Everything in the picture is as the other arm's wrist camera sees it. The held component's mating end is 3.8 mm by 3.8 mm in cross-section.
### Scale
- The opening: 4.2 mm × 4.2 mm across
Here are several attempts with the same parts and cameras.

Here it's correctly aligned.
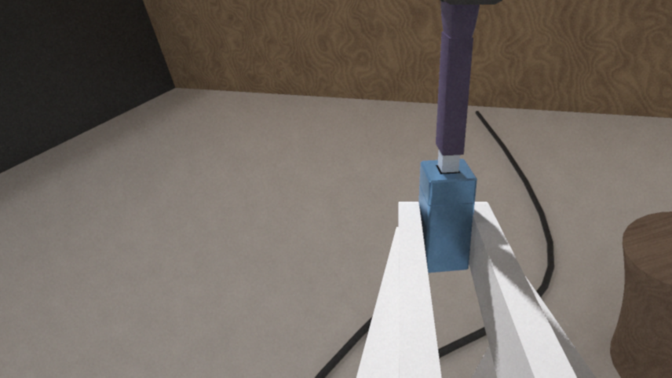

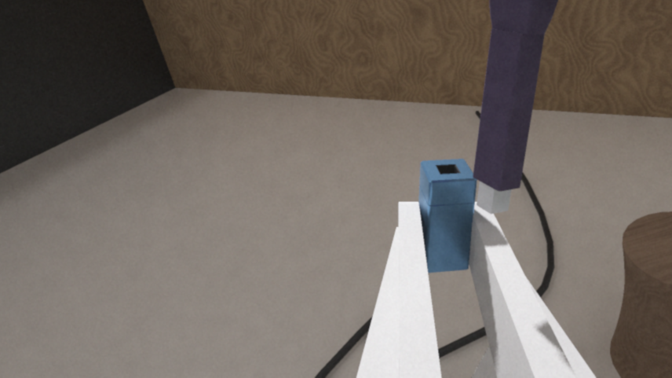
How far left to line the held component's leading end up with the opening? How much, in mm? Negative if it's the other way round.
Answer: 9
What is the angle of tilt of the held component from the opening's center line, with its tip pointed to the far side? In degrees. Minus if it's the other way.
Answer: -7
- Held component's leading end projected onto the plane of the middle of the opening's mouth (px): (489, 235)
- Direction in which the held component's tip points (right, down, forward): [-0.07, 0.94, 0.32]
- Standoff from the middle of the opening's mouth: 5 mm

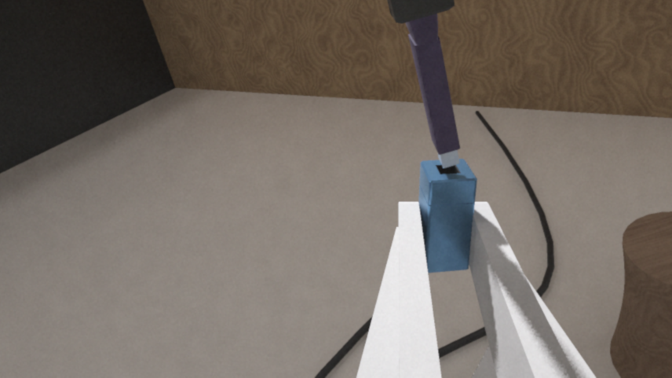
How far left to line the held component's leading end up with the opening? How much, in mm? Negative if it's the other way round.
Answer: 0
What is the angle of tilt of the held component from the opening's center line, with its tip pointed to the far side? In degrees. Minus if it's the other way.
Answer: 11
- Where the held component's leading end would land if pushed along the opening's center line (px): (448, 169)
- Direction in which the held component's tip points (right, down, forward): [0.23, 0.81, 0.54]
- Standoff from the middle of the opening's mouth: 2 mm

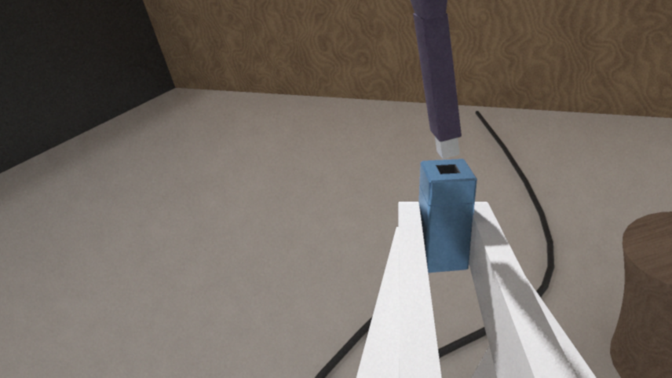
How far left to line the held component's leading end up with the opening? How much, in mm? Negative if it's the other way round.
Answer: 0
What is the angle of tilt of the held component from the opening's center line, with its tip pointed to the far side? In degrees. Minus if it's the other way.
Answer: 4
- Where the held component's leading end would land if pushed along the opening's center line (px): (446, 175)
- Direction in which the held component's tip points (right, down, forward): [0.17, 0.88, 0.45]
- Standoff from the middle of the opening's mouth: 5 mm

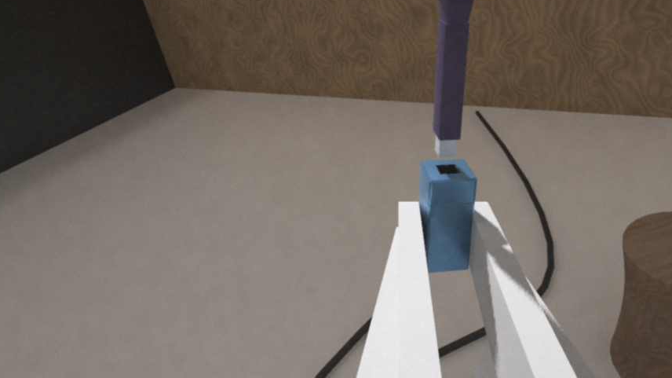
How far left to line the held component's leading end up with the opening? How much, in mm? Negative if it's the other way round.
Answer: -1
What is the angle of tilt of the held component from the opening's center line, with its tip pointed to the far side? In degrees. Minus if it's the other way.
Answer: 0
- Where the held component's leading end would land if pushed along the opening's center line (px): (444, 162)
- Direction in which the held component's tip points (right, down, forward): [-0.01, 0.91, 0.42]
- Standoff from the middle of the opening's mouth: 2 mm

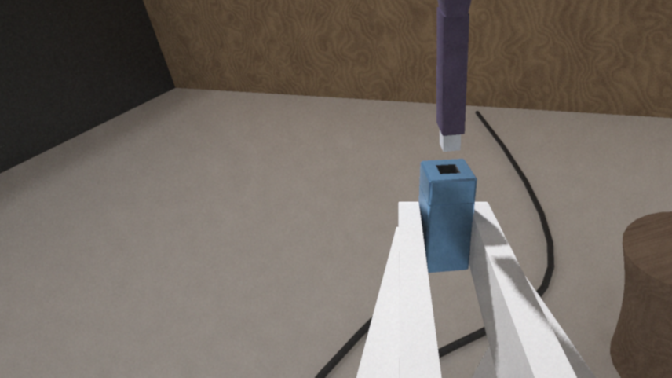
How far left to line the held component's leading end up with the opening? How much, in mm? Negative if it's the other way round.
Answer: 0
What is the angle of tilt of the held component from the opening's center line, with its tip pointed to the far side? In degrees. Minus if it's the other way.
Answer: 7
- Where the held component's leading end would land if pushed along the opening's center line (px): (448, 169)
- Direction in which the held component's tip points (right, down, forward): [0.04, 0.85, 0.52]
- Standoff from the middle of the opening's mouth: 5 mm

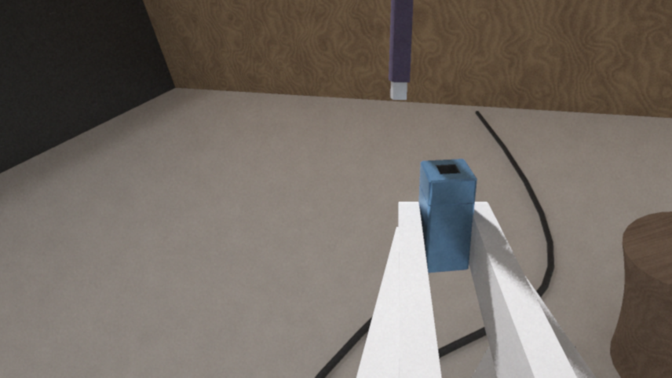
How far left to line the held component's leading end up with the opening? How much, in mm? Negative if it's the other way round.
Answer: -13
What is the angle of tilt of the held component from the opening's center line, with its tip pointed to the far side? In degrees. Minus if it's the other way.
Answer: -11
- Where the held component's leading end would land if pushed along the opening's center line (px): (398, 118)
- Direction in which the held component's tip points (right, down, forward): [-0.03, 0.97, 0.24]
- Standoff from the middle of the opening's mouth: 6 mm

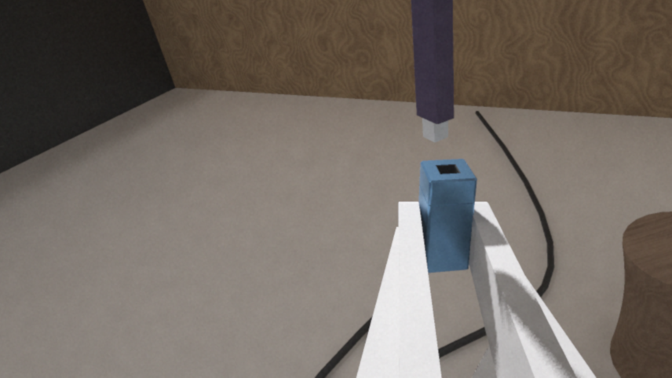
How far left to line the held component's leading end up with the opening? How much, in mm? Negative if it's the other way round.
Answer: -3
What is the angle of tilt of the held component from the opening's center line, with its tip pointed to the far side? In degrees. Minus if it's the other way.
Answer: 3
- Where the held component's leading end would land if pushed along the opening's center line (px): (433, 171)
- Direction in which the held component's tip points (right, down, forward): [0.07, 0.88, 0.47]
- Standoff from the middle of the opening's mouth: 8 mm
